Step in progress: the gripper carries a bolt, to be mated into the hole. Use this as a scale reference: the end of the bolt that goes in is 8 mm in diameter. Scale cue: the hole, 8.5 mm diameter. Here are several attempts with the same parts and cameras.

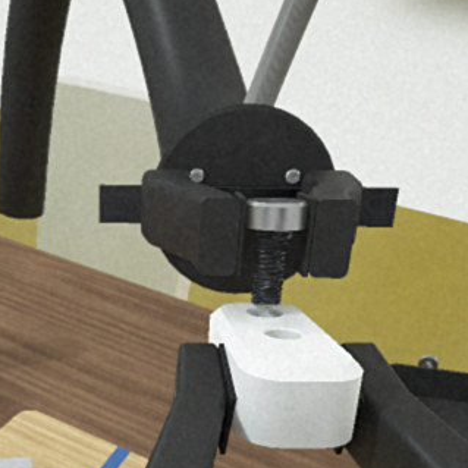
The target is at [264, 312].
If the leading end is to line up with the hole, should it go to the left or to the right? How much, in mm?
0 mm

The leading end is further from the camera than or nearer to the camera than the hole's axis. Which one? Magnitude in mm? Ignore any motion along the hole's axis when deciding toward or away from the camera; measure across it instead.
0 mm

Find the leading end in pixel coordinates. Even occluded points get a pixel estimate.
[265, 303]

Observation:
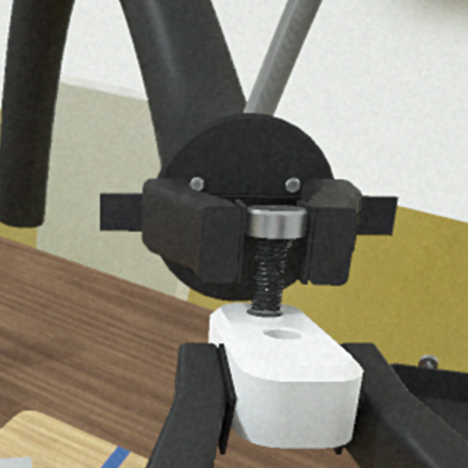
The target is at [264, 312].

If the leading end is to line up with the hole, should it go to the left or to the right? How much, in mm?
0 mm

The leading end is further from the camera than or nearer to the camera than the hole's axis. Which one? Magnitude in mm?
0 mm

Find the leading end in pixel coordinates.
[265, 310]

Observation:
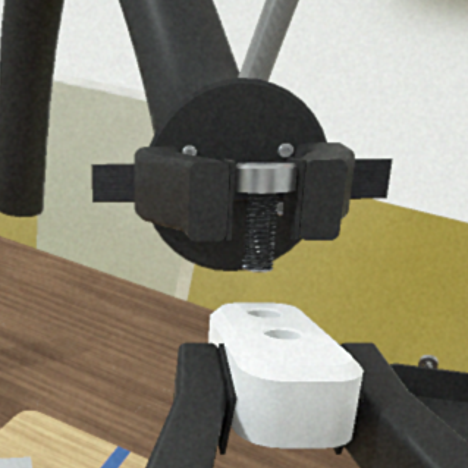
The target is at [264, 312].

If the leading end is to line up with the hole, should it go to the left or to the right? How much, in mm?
right, 3 mm

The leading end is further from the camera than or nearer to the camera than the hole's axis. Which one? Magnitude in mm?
further, 2 mm

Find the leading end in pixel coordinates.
[257, 269]

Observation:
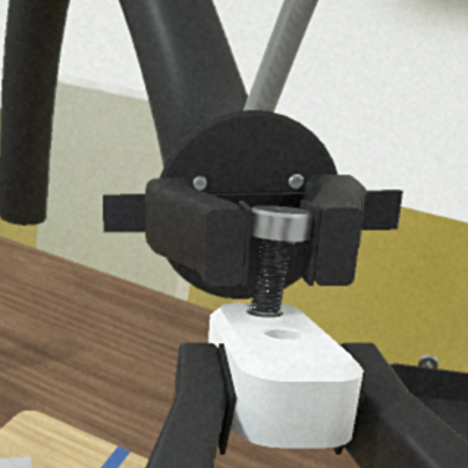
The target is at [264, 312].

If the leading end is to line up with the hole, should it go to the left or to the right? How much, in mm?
0 mm

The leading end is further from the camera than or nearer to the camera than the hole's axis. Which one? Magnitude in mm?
0 mm

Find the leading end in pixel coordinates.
[264, 311]

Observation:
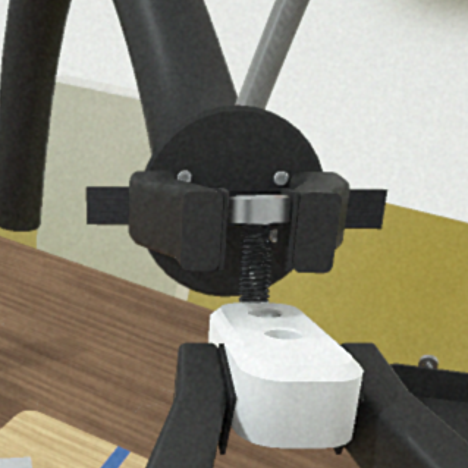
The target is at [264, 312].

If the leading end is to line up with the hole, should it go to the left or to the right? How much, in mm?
right, 3 mm

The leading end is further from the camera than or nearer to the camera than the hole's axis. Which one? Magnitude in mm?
nearer, 4 mm

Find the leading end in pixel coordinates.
[253, 302]

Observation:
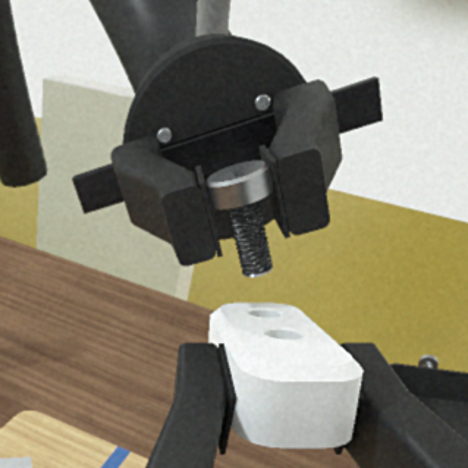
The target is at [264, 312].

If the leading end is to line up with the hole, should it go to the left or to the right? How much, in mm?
right, 3 mm

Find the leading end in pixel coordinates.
[257, 270]

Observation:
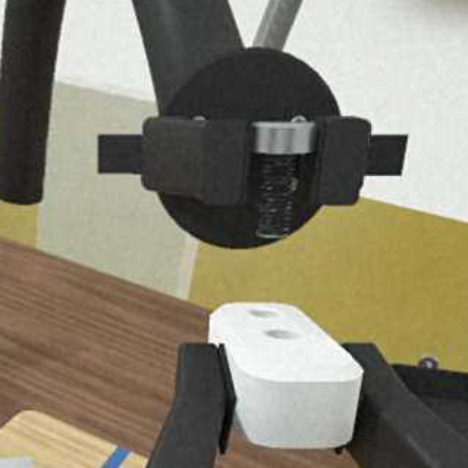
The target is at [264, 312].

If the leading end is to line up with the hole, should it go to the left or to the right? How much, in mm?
0 mm

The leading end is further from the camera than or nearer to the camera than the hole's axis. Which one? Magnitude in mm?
0 mm

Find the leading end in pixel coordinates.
[271, 234]

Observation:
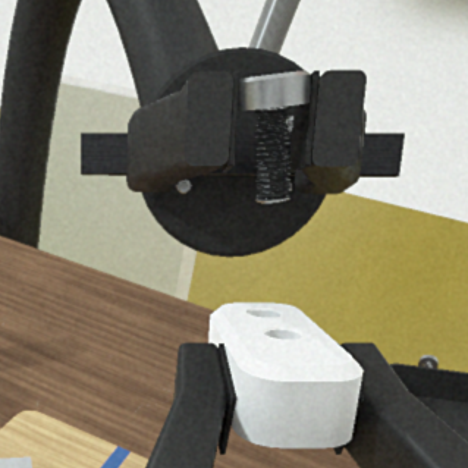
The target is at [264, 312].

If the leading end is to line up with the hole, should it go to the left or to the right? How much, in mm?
right, 1 mm

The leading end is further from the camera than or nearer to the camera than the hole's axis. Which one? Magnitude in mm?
nearer, 10 mm

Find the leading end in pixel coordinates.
[272, 200]
